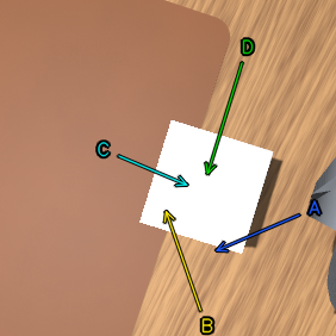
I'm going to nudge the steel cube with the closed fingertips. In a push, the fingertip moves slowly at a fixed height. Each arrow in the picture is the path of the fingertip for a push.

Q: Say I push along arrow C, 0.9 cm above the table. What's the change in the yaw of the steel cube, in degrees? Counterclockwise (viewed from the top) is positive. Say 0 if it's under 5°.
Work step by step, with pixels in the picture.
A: The push goes from (118, 156) to (186, 184).
In the picture, it goes mostly right.
The center of mass is at (203, 190).
The push's line passes through the center of mass.
Pushing right, through the center of mass, slides it with almost no turn.
Answer: 0
